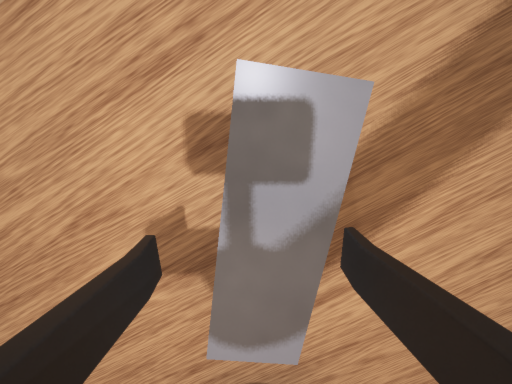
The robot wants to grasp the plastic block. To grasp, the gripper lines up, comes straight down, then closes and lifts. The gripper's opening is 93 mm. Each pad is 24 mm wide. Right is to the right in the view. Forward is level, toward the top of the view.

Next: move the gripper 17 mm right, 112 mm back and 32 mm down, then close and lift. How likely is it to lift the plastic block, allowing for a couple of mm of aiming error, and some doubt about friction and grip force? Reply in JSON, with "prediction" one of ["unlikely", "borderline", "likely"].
{"prediction": "unlikely"}
